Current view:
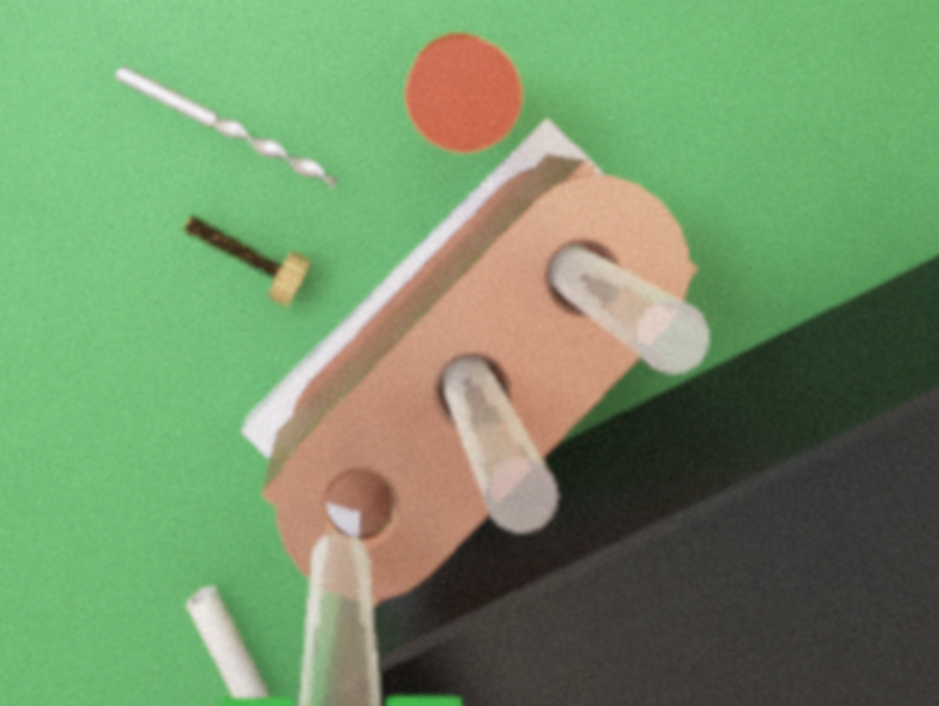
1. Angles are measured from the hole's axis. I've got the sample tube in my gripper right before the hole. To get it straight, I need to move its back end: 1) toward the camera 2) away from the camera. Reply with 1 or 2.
2
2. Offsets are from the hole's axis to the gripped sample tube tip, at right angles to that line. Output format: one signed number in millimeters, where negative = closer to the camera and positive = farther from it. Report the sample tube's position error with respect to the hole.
3.7
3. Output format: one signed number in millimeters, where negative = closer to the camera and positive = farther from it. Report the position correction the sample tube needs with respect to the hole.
-3.7
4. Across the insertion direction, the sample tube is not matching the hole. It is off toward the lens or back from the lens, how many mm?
Back from the lens, 3.7 mm.
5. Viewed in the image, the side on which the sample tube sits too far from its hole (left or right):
Left
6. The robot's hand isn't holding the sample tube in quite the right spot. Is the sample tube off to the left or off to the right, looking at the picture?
It's off to the left.
